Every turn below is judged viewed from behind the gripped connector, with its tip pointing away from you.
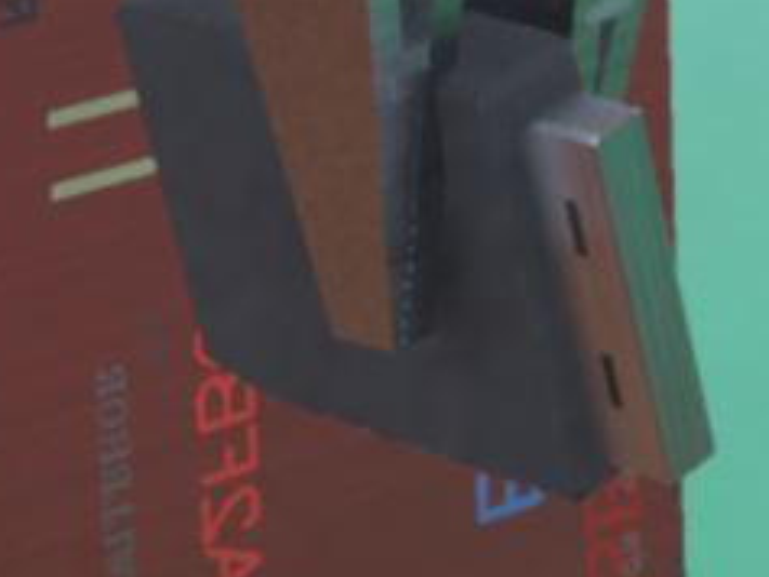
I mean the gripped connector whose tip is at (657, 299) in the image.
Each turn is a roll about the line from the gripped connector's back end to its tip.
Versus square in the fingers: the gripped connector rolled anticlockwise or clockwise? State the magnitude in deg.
Clockwise, 15°
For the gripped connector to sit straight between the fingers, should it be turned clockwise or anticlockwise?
Anticlockwise
